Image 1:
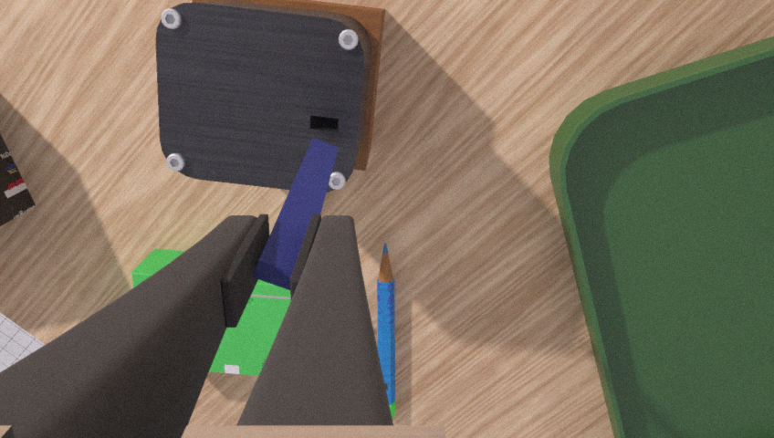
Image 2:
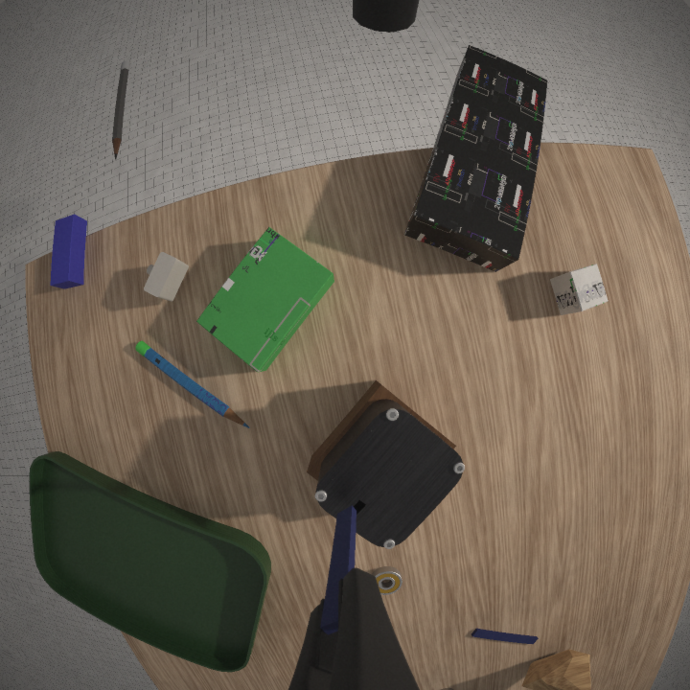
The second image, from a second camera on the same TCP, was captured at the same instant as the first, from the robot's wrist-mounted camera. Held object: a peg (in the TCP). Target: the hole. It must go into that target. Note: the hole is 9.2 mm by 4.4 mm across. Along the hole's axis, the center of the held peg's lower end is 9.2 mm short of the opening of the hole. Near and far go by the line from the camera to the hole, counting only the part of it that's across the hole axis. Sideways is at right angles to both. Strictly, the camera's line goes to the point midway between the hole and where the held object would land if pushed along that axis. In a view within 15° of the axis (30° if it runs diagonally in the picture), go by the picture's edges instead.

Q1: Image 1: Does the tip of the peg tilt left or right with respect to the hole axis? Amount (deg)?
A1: left, 3 deg
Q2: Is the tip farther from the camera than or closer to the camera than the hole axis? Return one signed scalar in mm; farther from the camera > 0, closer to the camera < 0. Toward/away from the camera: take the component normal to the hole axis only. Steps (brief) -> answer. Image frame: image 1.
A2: Image 1: tip at [323, 147], hole at [324, 123]
Image 2: tip at [346, 512], hole at [357, 508]
Let g be the gap along the axis, d the offset away from image 1's camera, and s the offset to the right in image 1
s ≈ 3.7 mm
In image 1 it looks 6.3 mm out along the axis: 0.25 g + 0.97 d - 0.04 s = 6.3
In image 2 it looks 1.4 mm out along the axis: 0.42 g - 0.85 d + 0.32 s = 1.4
Solving: g = 9.2 mm, d = 4.3 mm
Answer: 4.3
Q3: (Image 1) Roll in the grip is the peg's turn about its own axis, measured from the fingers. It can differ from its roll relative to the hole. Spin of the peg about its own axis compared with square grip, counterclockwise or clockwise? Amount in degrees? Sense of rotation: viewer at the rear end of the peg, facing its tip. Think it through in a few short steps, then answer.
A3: Across its tip, its midline runs from [310, 142] to [336, 152]
Square in the fingers, that would run from [310, 147] to [337, 147]
So it's rolled about 22° clockwise
Answer: clockwise, 22 deg
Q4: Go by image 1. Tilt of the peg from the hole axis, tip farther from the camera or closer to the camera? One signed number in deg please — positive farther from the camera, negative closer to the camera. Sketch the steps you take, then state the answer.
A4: If it were straight, the peg would be seen about 17° from end-on
It's seen about 18° from end-on
Its rear end leans 18 - 17 = 1° farther from the camera, so its tip points closer to the camera
Answer: -1
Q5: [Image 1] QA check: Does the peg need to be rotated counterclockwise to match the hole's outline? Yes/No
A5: Yes
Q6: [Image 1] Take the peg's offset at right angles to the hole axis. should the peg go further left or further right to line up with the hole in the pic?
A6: further left
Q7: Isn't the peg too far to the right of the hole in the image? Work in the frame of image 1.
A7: Yes
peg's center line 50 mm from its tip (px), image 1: [301, 210]
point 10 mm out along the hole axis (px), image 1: [319, 130]
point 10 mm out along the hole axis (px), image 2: [357, 517]
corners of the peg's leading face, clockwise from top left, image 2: [337, 513], [352, 505], [356, 510], [341, 519]
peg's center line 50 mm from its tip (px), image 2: [341, 570]
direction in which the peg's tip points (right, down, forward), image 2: [0.05, 0.04, 1.00]
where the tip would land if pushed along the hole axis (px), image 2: [346, 504]
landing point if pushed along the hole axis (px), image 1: [327, 140]
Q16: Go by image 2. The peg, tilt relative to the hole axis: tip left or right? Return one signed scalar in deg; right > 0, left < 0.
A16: 3
